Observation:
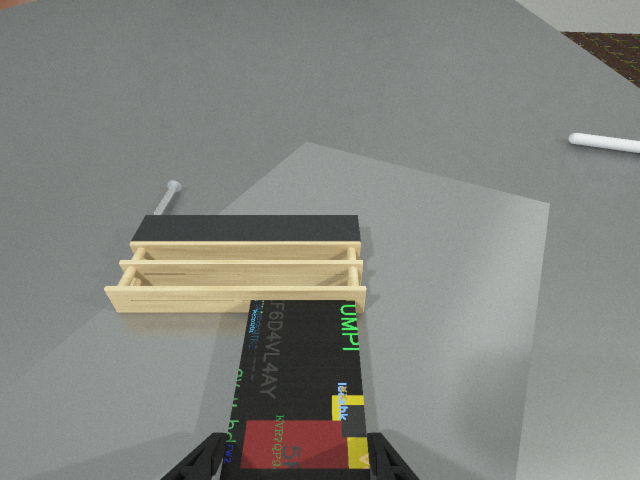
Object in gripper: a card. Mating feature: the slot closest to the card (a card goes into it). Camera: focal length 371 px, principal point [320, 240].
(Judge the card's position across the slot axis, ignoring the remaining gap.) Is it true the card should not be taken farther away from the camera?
No

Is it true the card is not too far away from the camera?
Yes

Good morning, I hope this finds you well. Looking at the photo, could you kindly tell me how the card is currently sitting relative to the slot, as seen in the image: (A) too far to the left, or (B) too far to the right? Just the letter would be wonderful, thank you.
B

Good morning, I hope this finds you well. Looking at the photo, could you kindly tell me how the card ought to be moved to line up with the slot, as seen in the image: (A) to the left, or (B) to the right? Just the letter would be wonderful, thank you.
A
